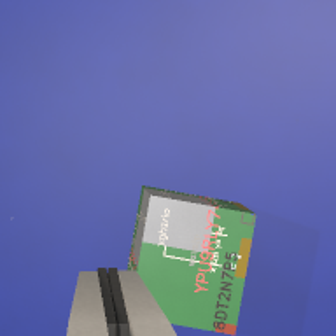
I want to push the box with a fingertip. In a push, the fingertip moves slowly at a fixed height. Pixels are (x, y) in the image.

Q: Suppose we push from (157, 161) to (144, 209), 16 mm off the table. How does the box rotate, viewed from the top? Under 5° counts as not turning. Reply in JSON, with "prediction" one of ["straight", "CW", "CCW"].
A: {"prediction": "CCW"}
